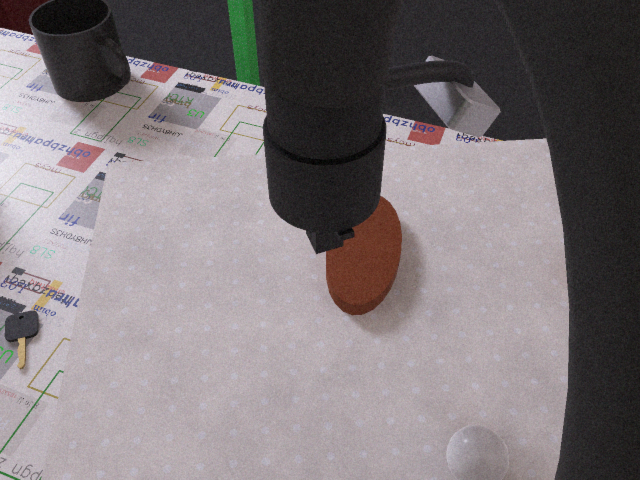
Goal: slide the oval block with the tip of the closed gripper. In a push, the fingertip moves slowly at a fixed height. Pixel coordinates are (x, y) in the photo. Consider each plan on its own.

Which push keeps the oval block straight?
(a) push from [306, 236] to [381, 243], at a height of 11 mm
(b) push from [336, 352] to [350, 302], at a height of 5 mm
(b)
